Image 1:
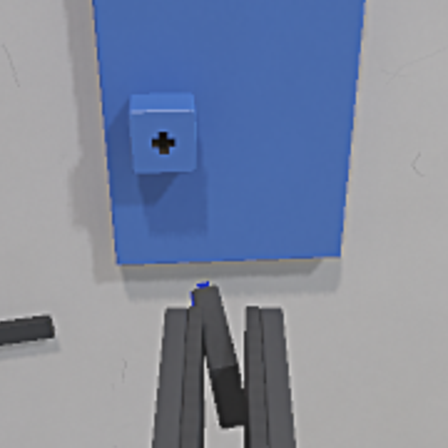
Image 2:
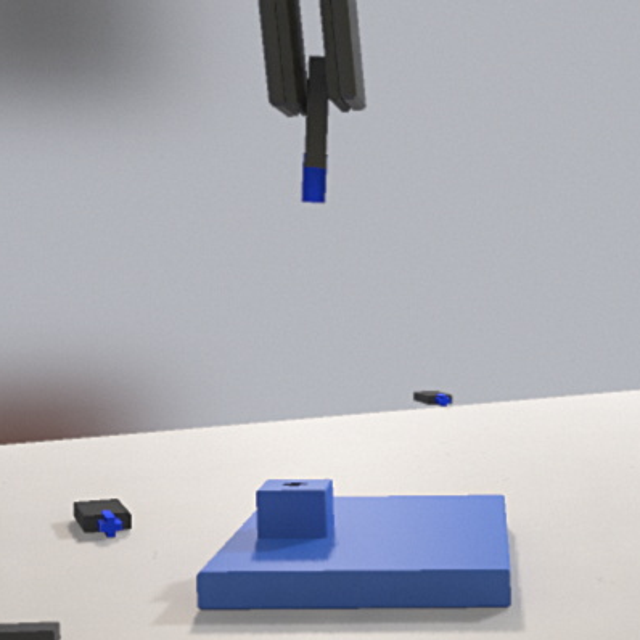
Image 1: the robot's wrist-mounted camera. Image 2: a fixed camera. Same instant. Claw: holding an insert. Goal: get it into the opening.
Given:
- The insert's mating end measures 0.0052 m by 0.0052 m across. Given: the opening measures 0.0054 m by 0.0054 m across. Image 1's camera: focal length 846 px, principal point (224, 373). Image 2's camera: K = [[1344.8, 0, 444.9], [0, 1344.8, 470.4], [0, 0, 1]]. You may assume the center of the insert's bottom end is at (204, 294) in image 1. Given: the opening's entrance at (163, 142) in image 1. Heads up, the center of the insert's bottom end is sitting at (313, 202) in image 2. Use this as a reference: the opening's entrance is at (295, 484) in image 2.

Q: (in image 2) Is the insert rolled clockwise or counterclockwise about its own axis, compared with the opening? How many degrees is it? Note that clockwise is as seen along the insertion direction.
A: Hard to tell from this view: somewhere between 2.0° clockwise and 26.0° counterclockwise. A closer look or another angle would help.
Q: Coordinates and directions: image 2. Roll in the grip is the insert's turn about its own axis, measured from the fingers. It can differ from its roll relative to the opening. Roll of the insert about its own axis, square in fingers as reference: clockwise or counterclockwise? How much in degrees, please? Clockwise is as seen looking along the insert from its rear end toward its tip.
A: Unclear from this view: somewhere between 2.0° clockwise and 25.0° counterclockwise. A closer look or another angle would help.
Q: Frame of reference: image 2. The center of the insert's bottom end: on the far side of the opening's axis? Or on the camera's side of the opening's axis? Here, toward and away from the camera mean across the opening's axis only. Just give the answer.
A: camera's side
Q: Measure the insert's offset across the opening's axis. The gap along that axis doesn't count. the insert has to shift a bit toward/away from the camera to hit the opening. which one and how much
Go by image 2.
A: away, 3.5 mm
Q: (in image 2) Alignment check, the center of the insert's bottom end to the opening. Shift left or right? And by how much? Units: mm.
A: left, 5.9 mm
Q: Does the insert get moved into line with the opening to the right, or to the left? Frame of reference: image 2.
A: left
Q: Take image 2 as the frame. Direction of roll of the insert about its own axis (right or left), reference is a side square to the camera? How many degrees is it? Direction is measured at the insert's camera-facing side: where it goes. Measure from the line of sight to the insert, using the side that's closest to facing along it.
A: Unclear from this view: probably between 12.0° left and 20.0° right. I'd look again from closer, or from another side.
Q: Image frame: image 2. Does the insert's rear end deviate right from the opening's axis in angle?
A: yes
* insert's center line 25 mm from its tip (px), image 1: (225, 380)
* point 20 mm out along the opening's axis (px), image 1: (164, 180)
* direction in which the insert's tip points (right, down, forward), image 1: [-0.15, -0.61, 0.78]
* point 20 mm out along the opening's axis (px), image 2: (292, 394)
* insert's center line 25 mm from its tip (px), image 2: (318, 81)
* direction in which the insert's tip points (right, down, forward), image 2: [-0.06, 0.99, 0.15]
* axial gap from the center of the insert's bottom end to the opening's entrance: 61.2 mm
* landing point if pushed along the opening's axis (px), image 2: (321, 486)
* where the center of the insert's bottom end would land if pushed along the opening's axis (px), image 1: (190, 153)
